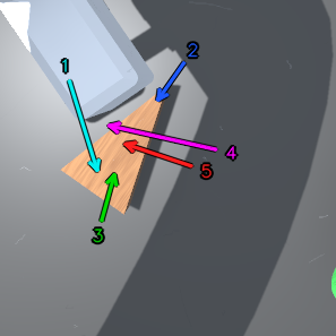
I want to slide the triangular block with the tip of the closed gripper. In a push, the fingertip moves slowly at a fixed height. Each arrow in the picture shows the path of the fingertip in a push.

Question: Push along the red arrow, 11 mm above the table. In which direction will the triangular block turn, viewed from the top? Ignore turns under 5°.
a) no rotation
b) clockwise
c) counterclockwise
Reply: c
